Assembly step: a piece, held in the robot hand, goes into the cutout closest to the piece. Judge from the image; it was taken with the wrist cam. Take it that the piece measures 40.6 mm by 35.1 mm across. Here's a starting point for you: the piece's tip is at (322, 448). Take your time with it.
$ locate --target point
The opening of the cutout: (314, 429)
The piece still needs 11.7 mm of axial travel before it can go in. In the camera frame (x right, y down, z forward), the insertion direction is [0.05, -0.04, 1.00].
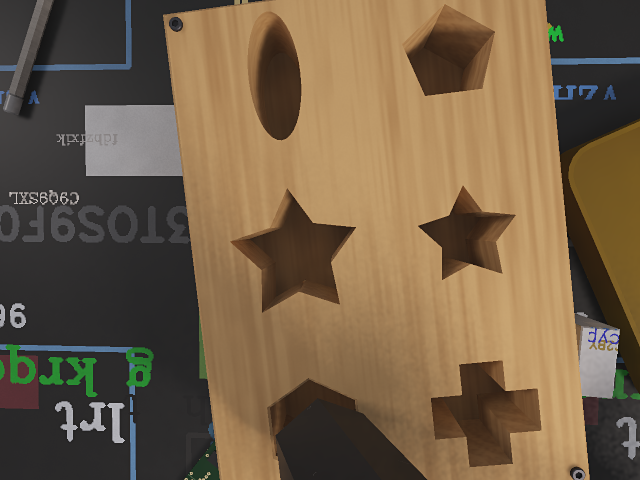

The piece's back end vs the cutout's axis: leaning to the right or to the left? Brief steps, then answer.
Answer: Leading end at (322, 448)
10 mm back along its center line: (330, 461)
If it were straight, that would be at (321, 463)
The difference has a component of 9.0 px to the right
At about 2.78 px/mm, that's 9.0 / 2.78 = 3.2 mm
Its back end leans asin(3.2 / 10) = 19° that way, so its leading end points to the left
Final answer: right
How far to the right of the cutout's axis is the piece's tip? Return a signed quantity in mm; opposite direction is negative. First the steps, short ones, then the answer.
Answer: Leading end at (322, 448), cutout at (314, 429)
Gap along the axis ≈ 11.7 mm
Pushed straight in, it lands at (323, 433)
Its miss has a component of 9.0 px to the right
Scale that way ≈ 2.43 px/mm
Offset = 9.0 / 2.43 = 3.7 mm
Final answer: 3.7
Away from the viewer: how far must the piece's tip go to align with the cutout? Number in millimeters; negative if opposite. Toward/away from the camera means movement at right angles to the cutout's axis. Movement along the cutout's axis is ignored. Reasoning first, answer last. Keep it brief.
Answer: Leading end at (322, 448), cutout at (314, 429)
Gap along the axis ≈ 11.7 mm
Pushed straight in, it lands at (323, 433)
Its miss has a component of 3.5 px away from the viewer
Scale that way ≈ 2.38 px/mm
Offset = 3.5 / 2.38 = 1.5 mm
Final answer: -1.5
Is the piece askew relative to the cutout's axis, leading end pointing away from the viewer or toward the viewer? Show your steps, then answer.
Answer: Leading end at (322, 448)
10 mm back along its center line: (330, 461)
If it were straight, that would be at (321, 463)
The difference has a component of 1.4 px toward the viewer
At about 2.71 px/mm, that's 1.4 / 2.71 = 0.5 mm
Its back end leans asin(0.5 / 10) = 3° that way, so its leading end points away from the viewer
Final answer: away
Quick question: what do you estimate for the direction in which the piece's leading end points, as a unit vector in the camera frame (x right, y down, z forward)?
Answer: [-0.28, -0.01, 0.96]
